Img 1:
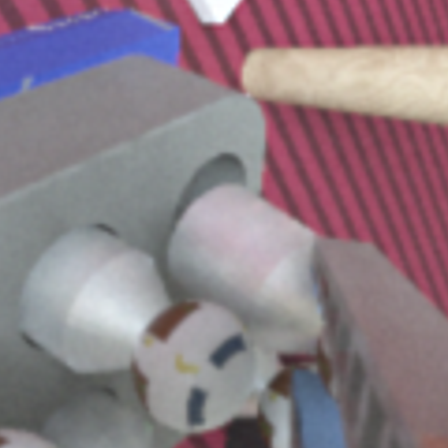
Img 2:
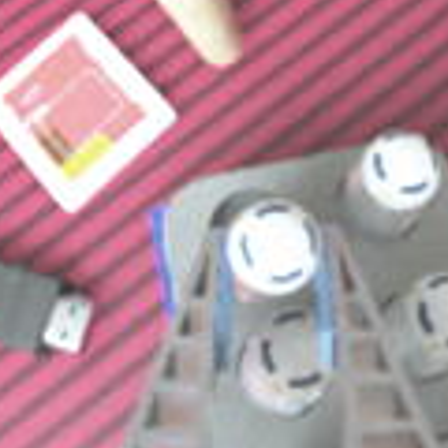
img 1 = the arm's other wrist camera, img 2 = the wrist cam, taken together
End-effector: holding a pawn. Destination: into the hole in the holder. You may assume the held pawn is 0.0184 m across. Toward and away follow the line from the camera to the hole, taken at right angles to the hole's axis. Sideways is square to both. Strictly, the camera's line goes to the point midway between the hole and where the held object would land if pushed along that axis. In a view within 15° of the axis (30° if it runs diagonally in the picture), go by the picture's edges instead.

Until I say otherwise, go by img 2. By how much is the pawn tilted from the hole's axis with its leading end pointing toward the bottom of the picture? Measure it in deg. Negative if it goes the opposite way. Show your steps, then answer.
Leading end at (255, 259)
30 mm back along its center line: (271, 248)
If it were straight, that would be at (264, 222)
The difference has a component of 25.4 px toward the bottom of the picture
At about 5.27 px/mm, that's 25.4 / 5.27 = 4.8 mm
Its back end leans asin(4.8 / 30) = 9° that way, so its leading end points toward the top of the picture
Answer: -9

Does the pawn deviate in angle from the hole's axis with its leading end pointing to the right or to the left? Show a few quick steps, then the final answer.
Leading end at (255, 259)
30 mm back along its center line: (271, 248)
If it were straight, that would be at (264, 222)
The difference has a component of 7.3 px to the right
At about 5.34 px/mm, that's 7.3 / 5.34 = 1.4 mm
Its back end leans asin(1.4 / 30) = 3° that way, so its leading end points to the left
Answer: left

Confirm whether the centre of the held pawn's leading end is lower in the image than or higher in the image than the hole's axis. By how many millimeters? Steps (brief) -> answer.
Leading end at (255, 259), hole at (252, 230)
Gap along the axis ≈ 7.2 mm
Pushed straight in, it lands at (253, 266)
Its miss has a component of 36.3 px toward the bottom of the picture
Scale that way ≈ 4.36 px/mm
Offset = 36.3 / 4.36 = 8.3 mm
Answer: lower, 8.3 mm

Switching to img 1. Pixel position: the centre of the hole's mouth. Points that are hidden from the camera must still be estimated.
(210, 207)

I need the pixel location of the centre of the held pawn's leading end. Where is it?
(211, 234)

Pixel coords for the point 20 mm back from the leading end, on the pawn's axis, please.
(298, 298)

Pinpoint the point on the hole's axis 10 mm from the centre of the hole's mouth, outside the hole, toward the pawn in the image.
(256, 230)

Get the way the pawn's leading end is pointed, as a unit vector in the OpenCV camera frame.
[-0.67, -0.35, 0.65]

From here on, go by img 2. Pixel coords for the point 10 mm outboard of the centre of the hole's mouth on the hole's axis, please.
(254, 218)

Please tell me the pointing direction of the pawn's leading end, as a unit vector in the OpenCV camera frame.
[-0.15, 0.28, 0.95]

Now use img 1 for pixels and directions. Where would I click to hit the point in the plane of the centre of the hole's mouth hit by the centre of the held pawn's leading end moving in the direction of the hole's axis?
(179, 217)

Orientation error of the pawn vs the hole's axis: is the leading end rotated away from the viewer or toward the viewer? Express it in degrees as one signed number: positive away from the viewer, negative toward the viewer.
7

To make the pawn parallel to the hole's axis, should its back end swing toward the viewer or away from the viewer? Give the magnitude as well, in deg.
away, 7 degrees
